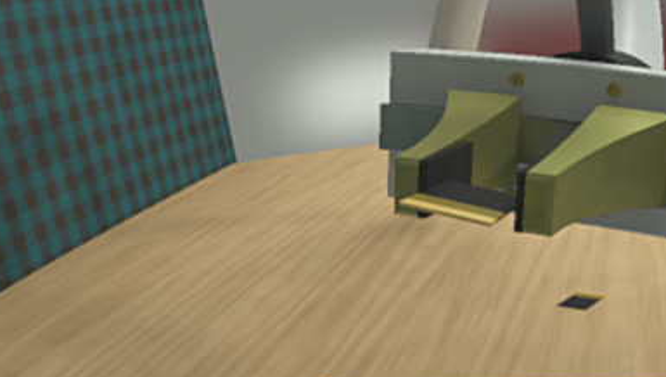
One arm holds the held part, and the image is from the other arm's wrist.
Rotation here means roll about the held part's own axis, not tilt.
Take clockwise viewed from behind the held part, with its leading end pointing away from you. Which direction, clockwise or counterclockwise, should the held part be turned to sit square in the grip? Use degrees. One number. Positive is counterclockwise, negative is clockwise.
-5

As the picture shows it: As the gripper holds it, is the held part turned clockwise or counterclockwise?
clockwise
